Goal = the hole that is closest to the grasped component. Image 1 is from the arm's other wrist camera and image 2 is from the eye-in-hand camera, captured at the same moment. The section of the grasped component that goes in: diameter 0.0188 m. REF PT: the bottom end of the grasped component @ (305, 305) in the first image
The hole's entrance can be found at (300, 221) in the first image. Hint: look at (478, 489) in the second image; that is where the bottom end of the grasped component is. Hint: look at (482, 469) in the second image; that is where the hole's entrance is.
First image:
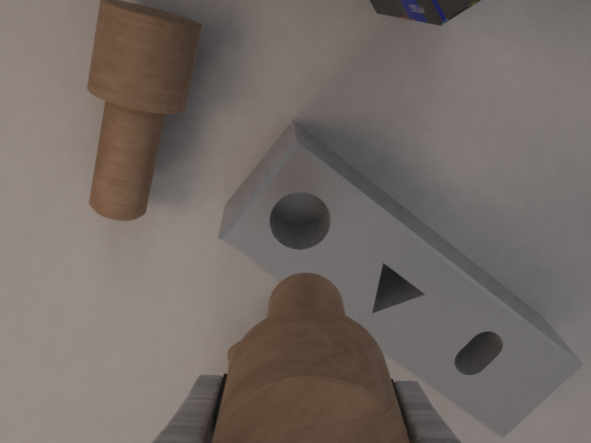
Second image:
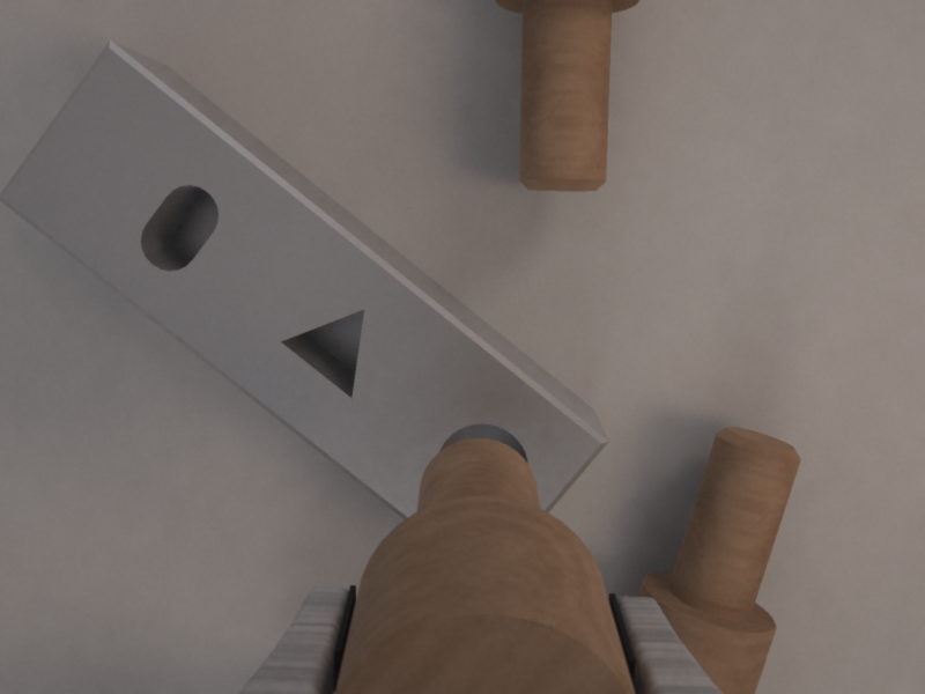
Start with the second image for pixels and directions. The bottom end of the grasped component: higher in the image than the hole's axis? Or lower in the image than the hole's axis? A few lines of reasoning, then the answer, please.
Tip at (478, 489), hole at (482, 469)
Gap along the axis ≈ 41.4 mm
Pushed straight in, it lands at (483, 433)
Its miss has a component of 35.8 px up in the image
Scale that way ≈ 4.78 px/mm
Offset = 35.8 / 4.78 = 7.5 mm
So: higher

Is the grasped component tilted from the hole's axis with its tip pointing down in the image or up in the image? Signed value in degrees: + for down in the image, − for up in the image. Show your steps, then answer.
Tip at (478, 489)
50 mm back along its center line: (483, 659)
If it were straight, that would be at (465, 612)
The difference has a component of 47.4 px down in the image
At about 8.54 px/mm, that's 47.4 / 8.54 = 5.6 mm
Its tail end leans asin(5.6 / 50) = 6° that way, so its tip points up in the image
So: -6

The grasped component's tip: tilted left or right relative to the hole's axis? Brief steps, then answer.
Tip at (478, 489)
50 mm back along its center line: (483, 659)
If it were straight, that would be at (465, 612)
The difference has a component of 17.8 px right
At about 8.96 px/mm, that's 17.8 / 8.96 = 2.0 mm
Its tail end leans asin(2.0 / 50) = 2° that way, so its tip points left
So: left

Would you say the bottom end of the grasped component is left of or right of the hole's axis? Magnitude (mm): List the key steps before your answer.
Tip at (478, 489), hole at (482, 469)
Gap along the axis ≈ 41.4 mm
Pushed straight in, it lands at (483, 433)
Its miss has a component of 1.7 px right
Scale that way ≈ 4.88 px/mm
Offset = 1.7 / 4.88 = 0.3 mm
So: right, 0.3 mm
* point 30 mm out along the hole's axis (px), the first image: (304, 260)
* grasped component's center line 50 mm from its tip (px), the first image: (308, 411)
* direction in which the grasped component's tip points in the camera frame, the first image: [0.00, -0.24, 0.97]
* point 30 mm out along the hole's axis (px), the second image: (477, 512)
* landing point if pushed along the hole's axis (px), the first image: (299, 243)

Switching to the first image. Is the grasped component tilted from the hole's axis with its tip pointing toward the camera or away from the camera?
away

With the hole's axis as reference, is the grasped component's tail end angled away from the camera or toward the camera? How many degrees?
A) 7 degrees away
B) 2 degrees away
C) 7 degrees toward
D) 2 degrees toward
C

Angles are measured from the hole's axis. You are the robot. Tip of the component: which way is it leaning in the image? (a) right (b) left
a

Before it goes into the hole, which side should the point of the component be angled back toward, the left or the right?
It should be angled back toward the left.
